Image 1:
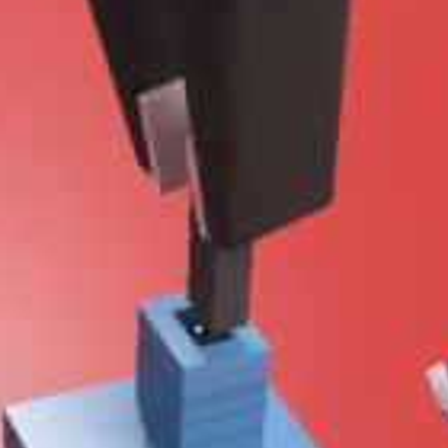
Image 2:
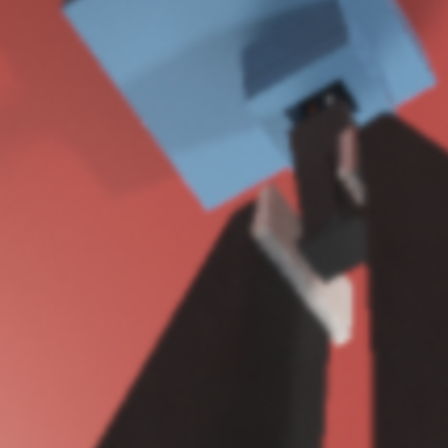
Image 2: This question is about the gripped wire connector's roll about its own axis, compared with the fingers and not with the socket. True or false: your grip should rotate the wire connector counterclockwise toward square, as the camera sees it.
True

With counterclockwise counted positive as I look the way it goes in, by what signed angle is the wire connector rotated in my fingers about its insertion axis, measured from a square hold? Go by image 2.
-6°

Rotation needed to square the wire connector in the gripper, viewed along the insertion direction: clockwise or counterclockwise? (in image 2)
Counterclockwise

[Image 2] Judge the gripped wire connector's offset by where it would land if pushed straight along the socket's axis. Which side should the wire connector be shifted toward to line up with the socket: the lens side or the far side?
the lens side

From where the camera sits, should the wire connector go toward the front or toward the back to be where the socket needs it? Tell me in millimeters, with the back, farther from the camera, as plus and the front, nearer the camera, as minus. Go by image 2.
-1.7 mm

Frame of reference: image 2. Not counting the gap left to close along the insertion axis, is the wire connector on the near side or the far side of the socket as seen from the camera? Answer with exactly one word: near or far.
far
